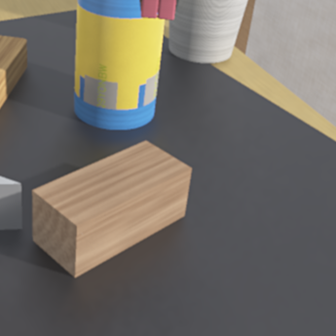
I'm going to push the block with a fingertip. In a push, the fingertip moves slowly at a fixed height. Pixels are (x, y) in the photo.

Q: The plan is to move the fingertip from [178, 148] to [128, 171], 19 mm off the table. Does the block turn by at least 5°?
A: Yes
